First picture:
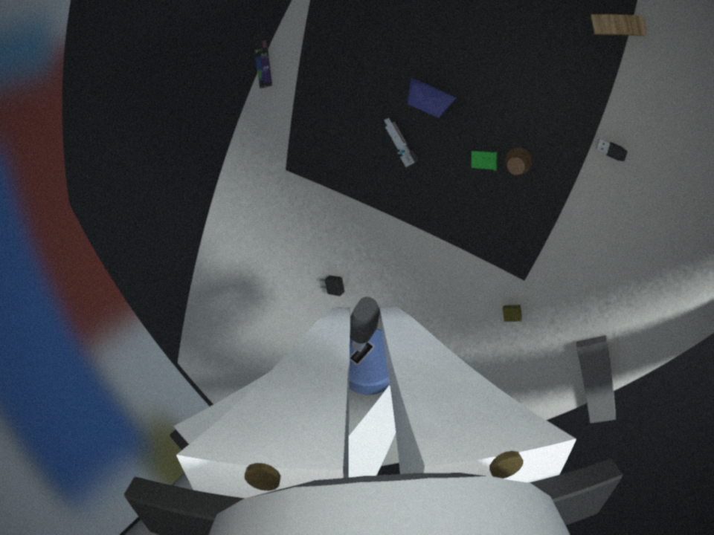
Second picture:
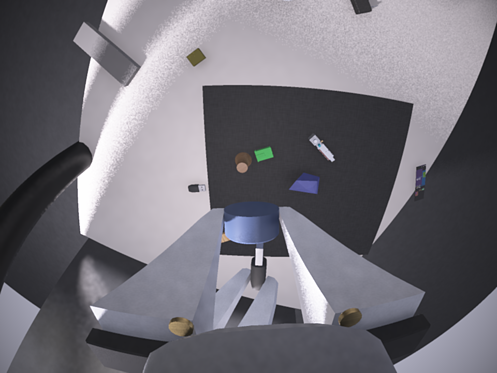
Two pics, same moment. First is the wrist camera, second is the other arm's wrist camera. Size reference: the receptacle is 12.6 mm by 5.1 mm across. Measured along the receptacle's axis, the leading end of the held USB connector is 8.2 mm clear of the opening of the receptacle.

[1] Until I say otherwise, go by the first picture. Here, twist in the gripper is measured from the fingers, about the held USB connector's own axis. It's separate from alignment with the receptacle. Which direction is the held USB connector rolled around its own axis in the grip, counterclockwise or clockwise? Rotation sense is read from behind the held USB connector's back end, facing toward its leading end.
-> Clockwise

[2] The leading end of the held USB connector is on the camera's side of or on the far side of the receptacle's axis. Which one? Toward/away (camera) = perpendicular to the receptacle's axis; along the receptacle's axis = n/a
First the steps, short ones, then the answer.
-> The first picture: leading end at (362, 340), receptacle at (361, 352)
The second picture: leading end at (259, 244), receptacle at (258, 233)
Let g be the gap along the axis, d the offset away from the first picture's camera, and s the offset to the right in the first picture
s ≈ 0.7 mm
In the first picture it looks 5.8 mm out along the axis: 0.41 g + 0.91 d = 5.8
In the second picture it looks 6.5 mm out along the axis: 0.93 g - 0.31 d - 0.21 s = 6.5
Solving: g = 8.1 mm, d = 2.7 mm
Final answer: Far side

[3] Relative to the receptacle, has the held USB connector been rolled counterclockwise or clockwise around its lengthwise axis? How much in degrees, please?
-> 10° counterclockwise

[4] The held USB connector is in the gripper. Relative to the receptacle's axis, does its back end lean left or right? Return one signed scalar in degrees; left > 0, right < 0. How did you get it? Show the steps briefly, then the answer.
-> Leading end at (362, 340)
30 mm back along its center line: (365, 310)
If it were straight, that would be at (361, 308)
The difference has a component of 3.2 px right
At about 2.45 px/mm, that's 3.2 / 2.45 = 1.3 mm
Its back end leans asin(1.3 / 30) = 2° that way, so its leading end points left
Final answer: -2
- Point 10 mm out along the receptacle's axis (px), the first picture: (361, 343)
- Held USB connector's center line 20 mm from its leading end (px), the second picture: (258, 271)
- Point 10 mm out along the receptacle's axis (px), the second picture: (258, 248)
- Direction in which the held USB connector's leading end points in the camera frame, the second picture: [0.03, -0.98, -0.19]
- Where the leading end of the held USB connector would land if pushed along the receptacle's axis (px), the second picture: (259, 232)
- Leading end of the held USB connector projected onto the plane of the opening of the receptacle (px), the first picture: (362, 347)

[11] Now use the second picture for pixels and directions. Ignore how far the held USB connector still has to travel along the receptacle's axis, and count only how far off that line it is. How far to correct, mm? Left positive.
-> 1.0 mm
